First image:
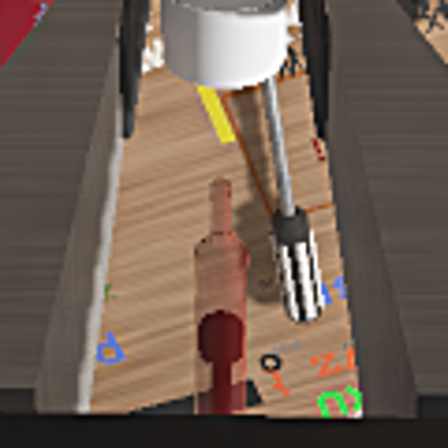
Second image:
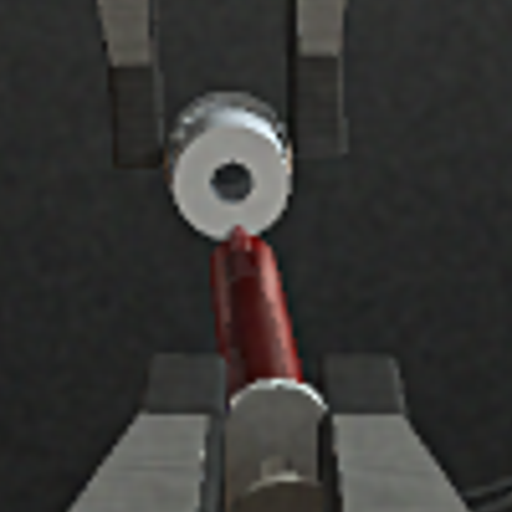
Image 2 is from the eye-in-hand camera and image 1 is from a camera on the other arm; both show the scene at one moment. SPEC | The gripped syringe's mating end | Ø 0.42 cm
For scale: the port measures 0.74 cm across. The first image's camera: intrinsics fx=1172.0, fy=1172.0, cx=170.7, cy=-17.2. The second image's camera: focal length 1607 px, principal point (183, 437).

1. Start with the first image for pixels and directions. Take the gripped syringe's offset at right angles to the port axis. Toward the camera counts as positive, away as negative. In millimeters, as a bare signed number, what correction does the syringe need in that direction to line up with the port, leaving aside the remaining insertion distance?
1.4

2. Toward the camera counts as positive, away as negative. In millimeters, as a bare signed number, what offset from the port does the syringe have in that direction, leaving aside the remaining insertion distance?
-1.4

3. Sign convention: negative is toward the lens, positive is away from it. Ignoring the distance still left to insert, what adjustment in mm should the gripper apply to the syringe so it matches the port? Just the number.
-1.4
